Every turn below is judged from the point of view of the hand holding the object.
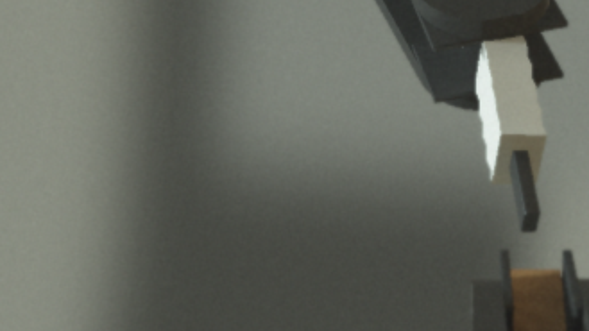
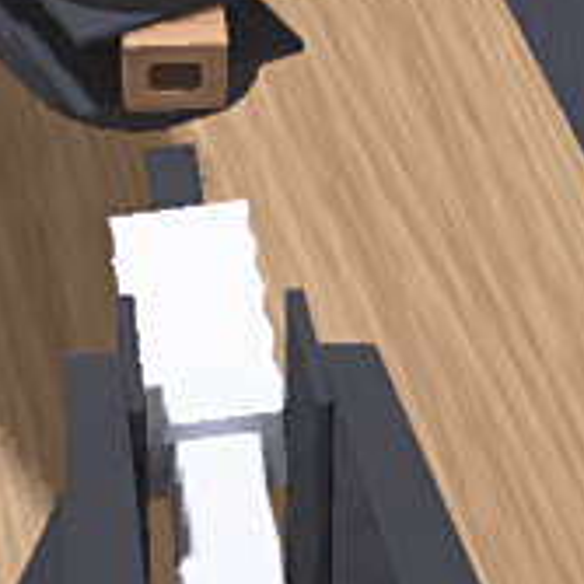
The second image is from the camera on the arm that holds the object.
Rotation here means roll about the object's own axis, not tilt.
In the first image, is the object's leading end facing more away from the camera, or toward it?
toward
